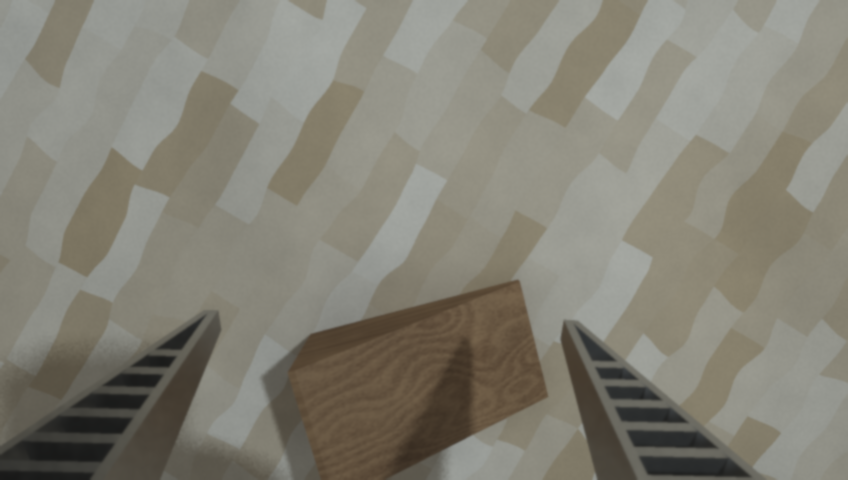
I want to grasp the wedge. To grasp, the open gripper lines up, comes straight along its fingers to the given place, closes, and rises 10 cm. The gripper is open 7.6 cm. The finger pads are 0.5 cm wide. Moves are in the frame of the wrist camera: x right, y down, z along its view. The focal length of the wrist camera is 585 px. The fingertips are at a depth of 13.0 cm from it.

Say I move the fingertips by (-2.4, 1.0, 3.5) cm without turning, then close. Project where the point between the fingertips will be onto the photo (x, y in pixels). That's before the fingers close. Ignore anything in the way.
(314, 343)

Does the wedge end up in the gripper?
No

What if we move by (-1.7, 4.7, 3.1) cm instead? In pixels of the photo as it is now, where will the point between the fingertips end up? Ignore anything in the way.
(337, 479)

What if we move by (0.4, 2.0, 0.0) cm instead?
(407, 413)

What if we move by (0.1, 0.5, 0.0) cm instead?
(397, 345)

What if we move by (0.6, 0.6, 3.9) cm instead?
(421, 326)

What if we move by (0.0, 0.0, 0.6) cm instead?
(393, 320)

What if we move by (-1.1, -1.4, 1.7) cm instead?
(351, 260)

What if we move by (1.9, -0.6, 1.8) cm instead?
(471, 291)

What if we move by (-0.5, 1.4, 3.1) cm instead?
(380, 360)
